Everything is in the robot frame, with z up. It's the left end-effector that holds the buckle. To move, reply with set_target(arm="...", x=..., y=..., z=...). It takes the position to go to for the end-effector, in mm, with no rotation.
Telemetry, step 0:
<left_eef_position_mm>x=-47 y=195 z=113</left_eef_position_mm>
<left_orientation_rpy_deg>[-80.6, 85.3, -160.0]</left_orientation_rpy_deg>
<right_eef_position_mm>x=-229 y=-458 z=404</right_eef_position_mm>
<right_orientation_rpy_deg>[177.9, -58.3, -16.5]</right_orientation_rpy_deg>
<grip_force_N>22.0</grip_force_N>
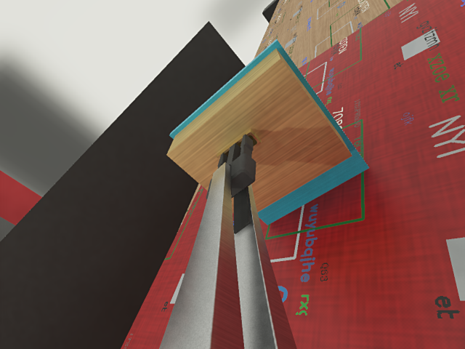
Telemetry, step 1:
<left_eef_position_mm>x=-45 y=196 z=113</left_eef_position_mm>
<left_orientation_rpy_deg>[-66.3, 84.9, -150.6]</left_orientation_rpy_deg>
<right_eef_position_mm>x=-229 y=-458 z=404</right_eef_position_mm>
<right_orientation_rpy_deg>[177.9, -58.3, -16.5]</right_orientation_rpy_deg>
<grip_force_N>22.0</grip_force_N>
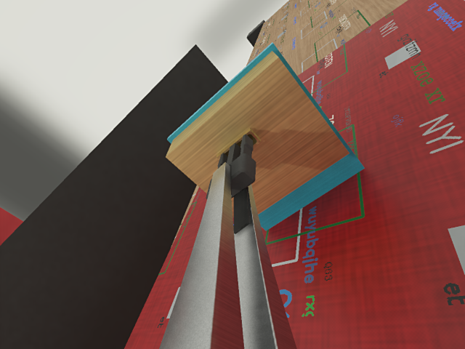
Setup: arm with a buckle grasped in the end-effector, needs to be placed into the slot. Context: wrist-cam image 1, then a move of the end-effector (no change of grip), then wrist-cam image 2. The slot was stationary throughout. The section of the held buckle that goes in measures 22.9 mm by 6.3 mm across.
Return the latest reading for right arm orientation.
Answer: [177.9, -58.3, -16.5]
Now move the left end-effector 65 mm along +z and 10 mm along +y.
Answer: set_target(arm="left", x=-45, y=206, z=178)
